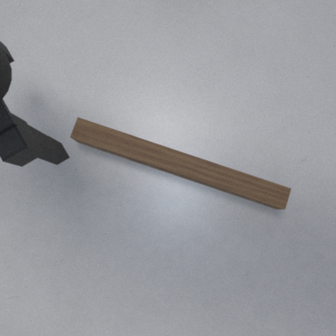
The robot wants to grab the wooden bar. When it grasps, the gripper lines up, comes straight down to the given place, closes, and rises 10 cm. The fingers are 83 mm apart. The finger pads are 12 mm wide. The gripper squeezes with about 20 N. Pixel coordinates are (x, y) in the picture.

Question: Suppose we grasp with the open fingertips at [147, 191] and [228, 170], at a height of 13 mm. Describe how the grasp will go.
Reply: A finger hits the wooden bar on the way in.
